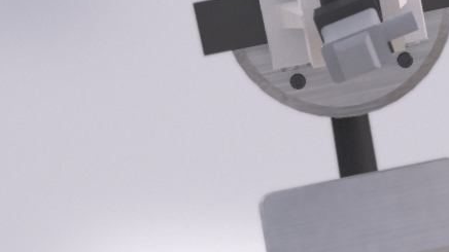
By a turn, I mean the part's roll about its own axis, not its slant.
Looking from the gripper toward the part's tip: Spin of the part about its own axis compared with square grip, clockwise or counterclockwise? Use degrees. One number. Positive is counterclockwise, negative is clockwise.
-11
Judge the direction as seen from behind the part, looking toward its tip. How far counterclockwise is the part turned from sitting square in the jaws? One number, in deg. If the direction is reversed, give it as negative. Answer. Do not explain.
-11
